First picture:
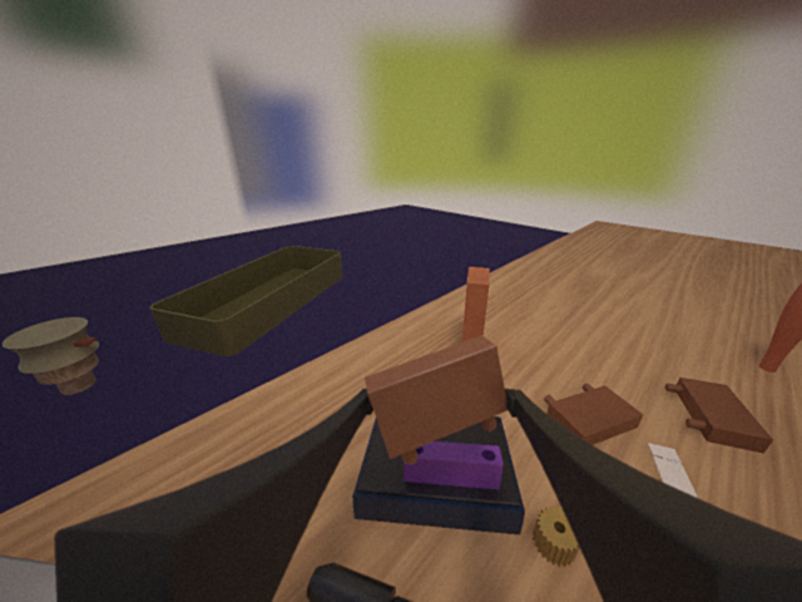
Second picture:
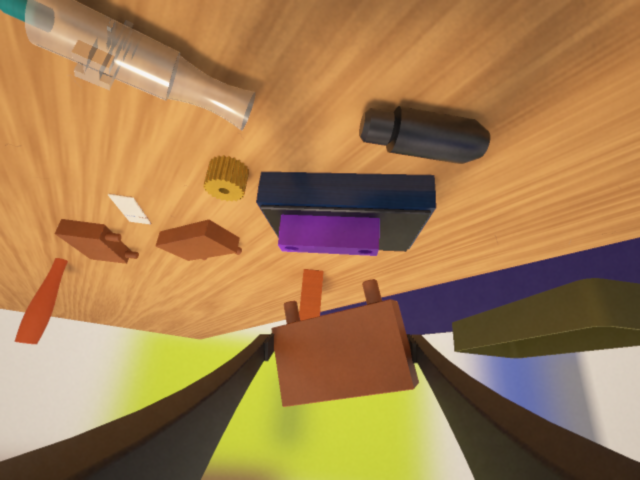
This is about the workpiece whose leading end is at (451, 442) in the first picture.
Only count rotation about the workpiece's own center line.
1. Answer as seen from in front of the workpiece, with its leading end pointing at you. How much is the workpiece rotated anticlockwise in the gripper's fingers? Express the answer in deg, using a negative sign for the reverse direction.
-20
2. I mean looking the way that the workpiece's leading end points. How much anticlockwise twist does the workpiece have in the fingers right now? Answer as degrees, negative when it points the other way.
20
